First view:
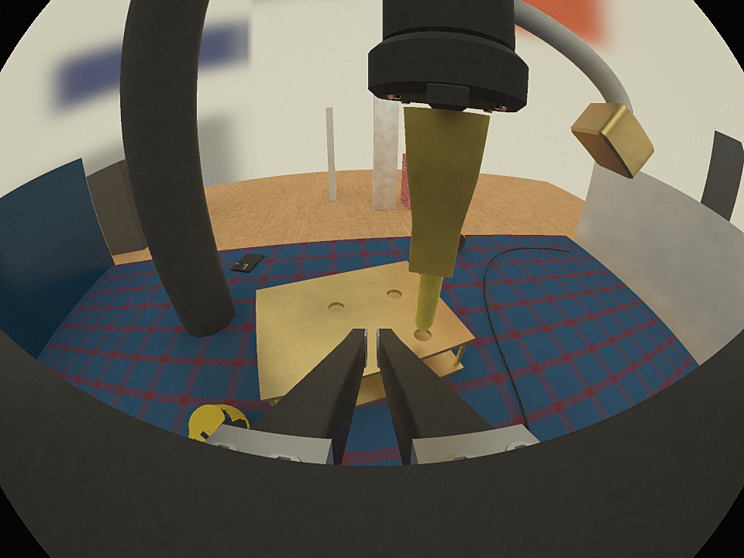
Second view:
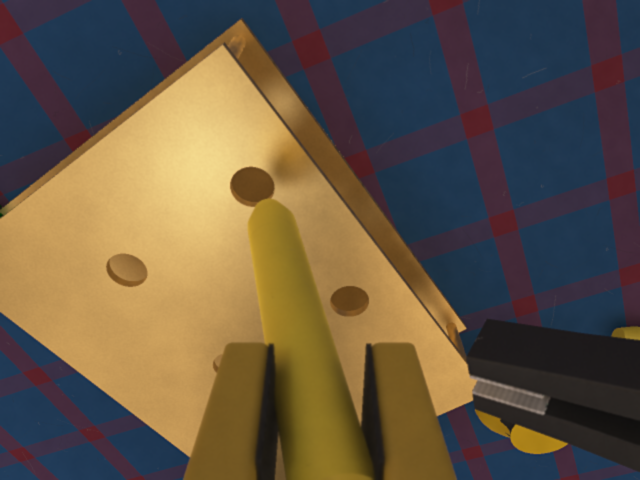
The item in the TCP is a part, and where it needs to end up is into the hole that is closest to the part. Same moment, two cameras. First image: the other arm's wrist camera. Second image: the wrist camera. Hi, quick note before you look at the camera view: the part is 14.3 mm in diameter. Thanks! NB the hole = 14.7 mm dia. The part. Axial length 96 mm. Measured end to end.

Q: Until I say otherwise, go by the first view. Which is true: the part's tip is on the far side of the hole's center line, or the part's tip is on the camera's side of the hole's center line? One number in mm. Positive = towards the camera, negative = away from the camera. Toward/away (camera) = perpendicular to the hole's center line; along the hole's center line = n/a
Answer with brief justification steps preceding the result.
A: The first view: leading end at (423, 326), hole at (422, 334)
The second view: leading end at (268, 212), hole at (252, 187)
Let g be the gap along the axis, d the offset away from the first view's camera, and s the offset to the right in the first view
s ≈ -0.9 mm
In the first view it looks 5.8 mm out along the axis: 0.7 g + 0.71 d = 5.8
In the second view it looks 6.5 mm across the axis (right is positive): -0.96 d - 0.26 s = 6.5
Solving: g = 14.9 mm, d = -6.5 mm
Answer: 6.5
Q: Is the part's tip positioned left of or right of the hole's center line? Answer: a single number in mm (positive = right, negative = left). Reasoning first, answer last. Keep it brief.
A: Leading end at (423, 326), hole at (422, 334)
Gap along the axis ≈ 15.0 mm
Pushed straight in, it lands at (420, 340)
Its miss has a component of 1.1 px left
Scale that way ≈ 1.23 px/mm
Offset = 1.1 / 1.23 = 0.9 mm
Answer: -0.9
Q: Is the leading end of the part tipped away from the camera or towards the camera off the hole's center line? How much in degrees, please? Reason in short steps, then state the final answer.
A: If it were straight, the part would be seen about 46° from end-on
It's seen about 35° from end-on
Its back end leans 46 - 35 = 11° towards the camera, so its leading end points away from the camera
Answer: Away, 11 degrees
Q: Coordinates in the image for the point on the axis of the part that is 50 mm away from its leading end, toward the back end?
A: (430, 281)
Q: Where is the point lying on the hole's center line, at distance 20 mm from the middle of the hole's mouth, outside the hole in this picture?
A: (426, 316)
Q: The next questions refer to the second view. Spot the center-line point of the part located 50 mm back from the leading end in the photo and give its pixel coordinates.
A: (293, 316)
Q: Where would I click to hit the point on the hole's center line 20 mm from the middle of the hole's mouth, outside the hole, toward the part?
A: (245, 217)
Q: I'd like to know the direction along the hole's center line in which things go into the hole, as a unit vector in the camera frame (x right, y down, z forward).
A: [0.00, -0.53, 0.85]
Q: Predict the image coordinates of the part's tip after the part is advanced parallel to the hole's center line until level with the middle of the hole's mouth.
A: (272, 190)
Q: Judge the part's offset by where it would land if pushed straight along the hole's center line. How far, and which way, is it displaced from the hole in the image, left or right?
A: 6.6 mm right
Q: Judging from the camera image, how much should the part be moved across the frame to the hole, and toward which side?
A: 6.6 mm toward the left
